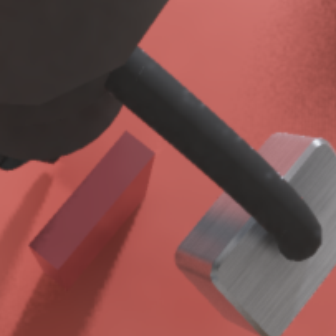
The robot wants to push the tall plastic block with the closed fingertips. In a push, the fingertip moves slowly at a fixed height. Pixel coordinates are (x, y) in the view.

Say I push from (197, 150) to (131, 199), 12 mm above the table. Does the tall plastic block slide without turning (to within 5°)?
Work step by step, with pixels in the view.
In the view, it goes mostly left.
The center of mass is at (93, 217). Projected to the push's height, it's at (94, 228).
The push's line passes through the center of mass.
Pushing left, through the center of mass, slides it with almost no turn.
Answer: Yes
